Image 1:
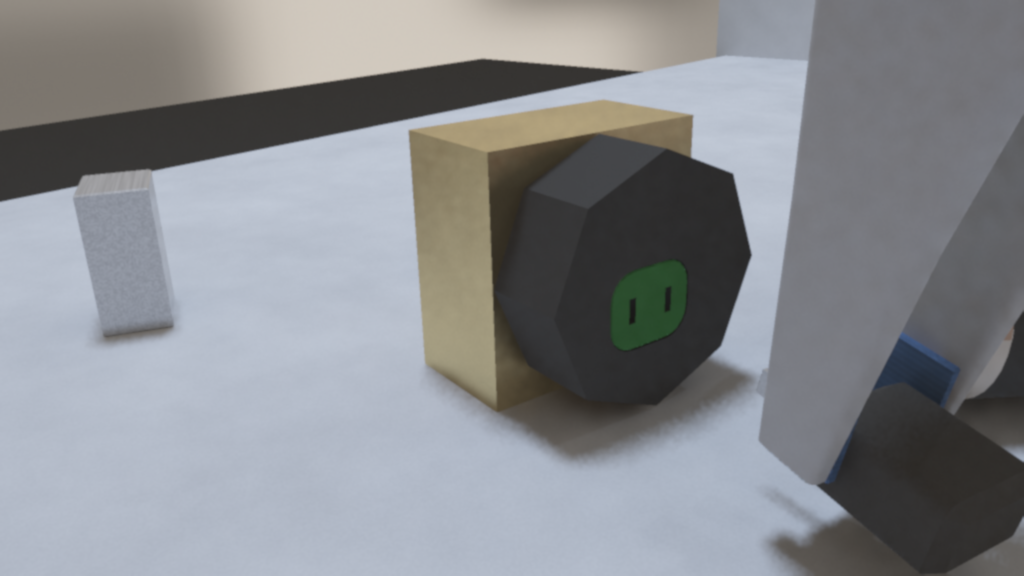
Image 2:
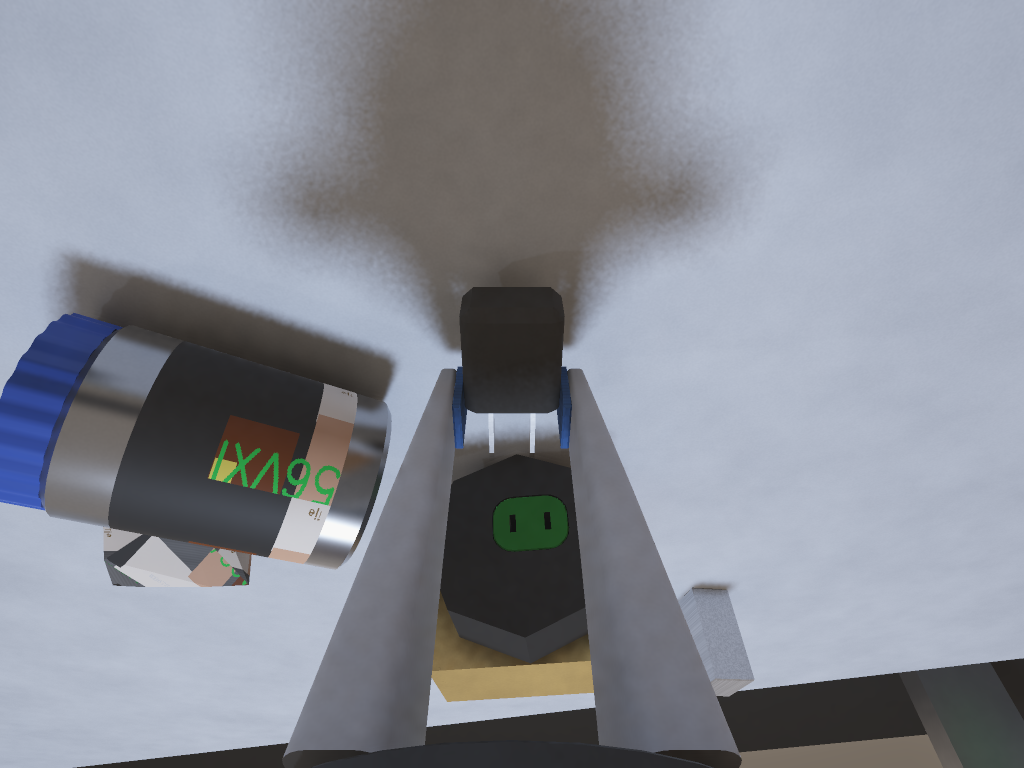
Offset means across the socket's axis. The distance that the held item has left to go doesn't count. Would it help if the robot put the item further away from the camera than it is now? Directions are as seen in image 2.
No
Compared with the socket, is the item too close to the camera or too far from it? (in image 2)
Too far
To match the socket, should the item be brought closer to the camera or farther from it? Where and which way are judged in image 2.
Closer
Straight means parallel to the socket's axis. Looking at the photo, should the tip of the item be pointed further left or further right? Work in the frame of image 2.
It should be pointed further right.
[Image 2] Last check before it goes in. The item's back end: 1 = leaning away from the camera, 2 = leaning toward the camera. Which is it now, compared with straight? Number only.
1
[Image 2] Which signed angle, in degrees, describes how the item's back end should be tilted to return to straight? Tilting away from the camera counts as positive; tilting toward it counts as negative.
-11°
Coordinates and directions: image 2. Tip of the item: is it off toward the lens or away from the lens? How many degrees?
Toward the lens, 11°
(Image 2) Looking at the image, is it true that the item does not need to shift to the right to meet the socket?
No
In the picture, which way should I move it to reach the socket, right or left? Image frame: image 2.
right
